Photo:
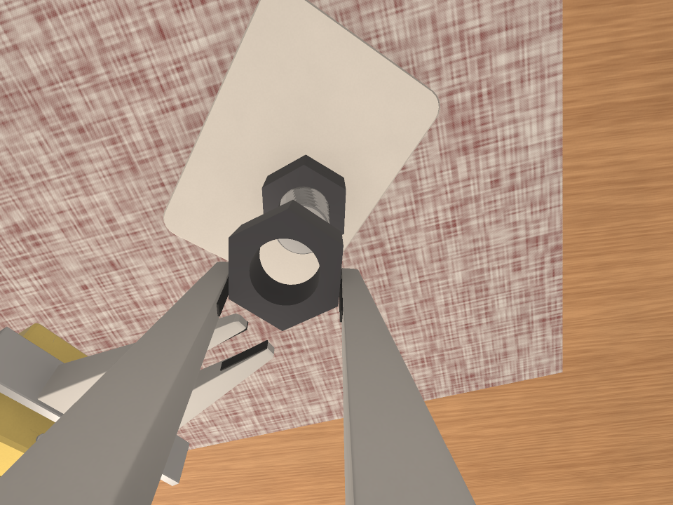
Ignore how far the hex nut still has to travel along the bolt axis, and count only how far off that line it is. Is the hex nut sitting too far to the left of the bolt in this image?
Yes
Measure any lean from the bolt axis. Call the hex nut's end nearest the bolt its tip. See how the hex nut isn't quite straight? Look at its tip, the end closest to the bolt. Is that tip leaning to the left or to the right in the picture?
Right
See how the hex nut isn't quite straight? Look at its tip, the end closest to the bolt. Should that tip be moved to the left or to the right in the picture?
Left
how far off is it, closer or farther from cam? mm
farther, 5.1 mm
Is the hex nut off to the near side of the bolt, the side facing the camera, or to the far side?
far
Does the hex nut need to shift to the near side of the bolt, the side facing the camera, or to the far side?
near
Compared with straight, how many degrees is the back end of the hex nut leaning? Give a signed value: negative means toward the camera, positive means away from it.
-10°
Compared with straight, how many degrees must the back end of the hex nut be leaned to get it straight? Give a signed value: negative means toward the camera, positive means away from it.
+10°
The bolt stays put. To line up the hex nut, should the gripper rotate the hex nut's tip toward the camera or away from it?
Rotate the tip 10° toward the camera.
